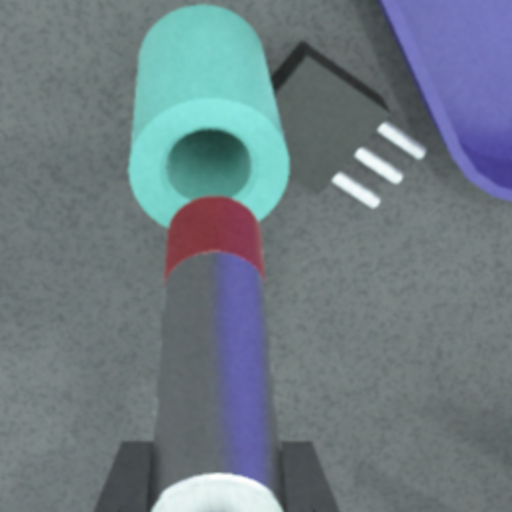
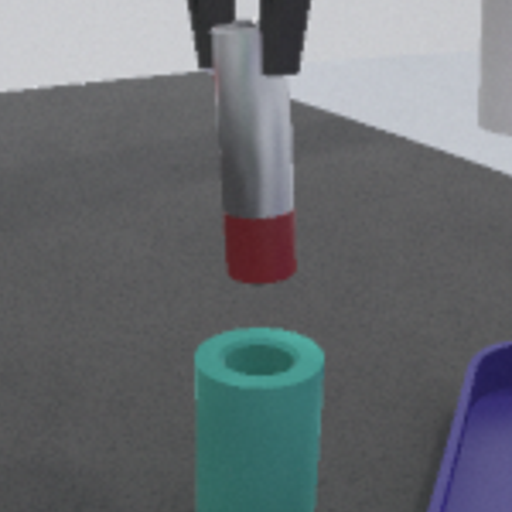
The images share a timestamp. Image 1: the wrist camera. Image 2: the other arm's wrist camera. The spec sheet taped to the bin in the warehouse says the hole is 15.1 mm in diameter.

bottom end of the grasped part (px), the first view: (214, 233)
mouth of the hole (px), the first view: (209, 170)
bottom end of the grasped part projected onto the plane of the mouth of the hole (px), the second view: (260, 355)
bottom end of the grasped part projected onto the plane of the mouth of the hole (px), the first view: (209, 169)
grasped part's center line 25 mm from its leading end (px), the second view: (255, 153)
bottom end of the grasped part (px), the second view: (261, 272)
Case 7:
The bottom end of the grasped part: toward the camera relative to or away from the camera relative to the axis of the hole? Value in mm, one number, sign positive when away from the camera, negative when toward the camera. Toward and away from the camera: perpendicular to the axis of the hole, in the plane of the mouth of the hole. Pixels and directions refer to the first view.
0
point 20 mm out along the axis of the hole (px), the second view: (260, 269)
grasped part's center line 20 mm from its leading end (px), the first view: (215, 323)
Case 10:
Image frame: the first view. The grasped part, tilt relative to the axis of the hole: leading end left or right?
right
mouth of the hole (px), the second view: (259, 356)
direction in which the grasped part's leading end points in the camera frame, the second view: [0.09, 0.95, 0.31]
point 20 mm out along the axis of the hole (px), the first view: (214, 237)
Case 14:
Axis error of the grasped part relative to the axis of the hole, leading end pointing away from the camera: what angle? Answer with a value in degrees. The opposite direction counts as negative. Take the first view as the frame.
-2
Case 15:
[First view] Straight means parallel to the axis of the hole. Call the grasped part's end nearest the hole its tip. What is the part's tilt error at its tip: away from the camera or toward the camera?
The tip is off by 2° toward the camera.
